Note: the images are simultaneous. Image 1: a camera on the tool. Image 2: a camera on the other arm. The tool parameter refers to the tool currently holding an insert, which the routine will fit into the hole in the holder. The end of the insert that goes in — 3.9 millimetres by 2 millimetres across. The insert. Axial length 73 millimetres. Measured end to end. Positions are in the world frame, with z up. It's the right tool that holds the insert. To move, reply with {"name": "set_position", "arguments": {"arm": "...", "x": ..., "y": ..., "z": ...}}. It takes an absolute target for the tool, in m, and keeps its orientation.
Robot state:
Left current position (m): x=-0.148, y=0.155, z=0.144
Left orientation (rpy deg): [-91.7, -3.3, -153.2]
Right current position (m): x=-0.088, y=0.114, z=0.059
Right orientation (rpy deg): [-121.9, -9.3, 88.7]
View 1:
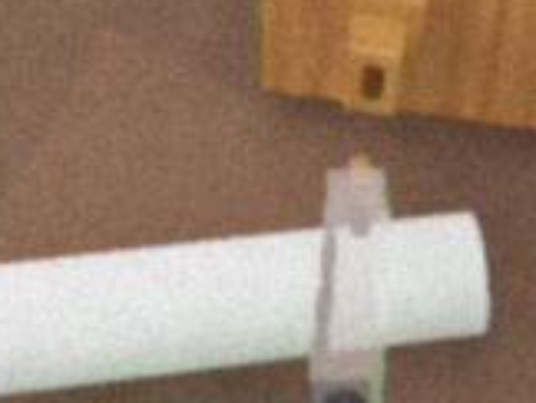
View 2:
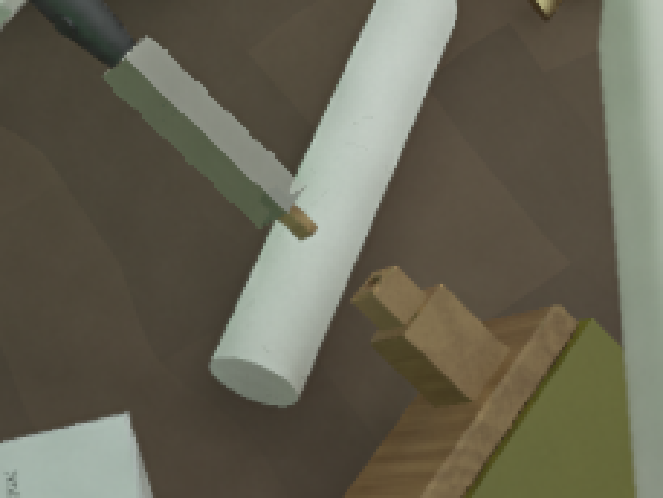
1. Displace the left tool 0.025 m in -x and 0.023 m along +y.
{"name": "set_position", "arguments": {"arm": "left", "x": -0.173, "y": 0.178, "z": 0.144}}
